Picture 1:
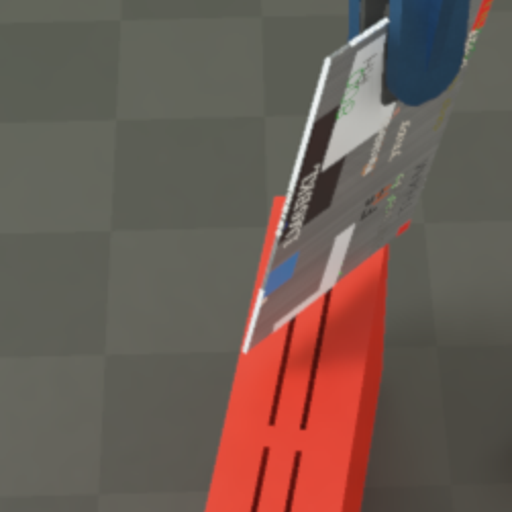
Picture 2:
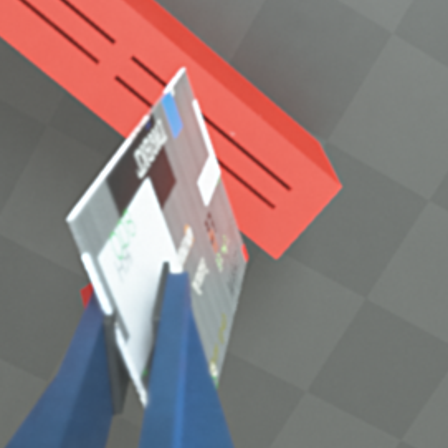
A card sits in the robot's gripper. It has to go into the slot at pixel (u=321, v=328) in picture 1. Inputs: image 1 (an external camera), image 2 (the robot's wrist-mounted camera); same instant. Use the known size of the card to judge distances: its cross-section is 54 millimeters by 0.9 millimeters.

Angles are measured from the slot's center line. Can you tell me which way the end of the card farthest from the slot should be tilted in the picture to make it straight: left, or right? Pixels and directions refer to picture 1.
Left
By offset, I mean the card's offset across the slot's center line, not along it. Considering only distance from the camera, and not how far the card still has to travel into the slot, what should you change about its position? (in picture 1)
Move it closer to the camera
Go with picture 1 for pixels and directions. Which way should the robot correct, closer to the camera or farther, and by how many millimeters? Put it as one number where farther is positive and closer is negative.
-7.1 mm
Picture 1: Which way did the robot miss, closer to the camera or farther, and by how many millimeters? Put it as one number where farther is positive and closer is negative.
+7.1 mm
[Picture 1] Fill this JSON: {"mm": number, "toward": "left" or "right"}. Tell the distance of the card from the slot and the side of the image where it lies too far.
{"mm": 1.3, "toward": "right"}
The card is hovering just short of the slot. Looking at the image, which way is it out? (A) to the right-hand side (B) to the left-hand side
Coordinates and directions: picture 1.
A
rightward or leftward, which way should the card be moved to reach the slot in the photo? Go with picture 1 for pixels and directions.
leftward
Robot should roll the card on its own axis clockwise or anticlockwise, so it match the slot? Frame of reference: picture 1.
anticlockwise
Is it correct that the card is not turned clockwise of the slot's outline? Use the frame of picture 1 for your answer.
No
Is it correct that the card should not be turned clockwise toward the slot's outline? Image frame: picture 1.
Yes
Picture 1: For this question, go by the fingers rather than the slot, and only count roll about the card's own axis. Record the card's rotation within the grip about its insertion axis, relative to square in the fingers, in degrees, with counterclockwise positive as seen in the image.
+14°
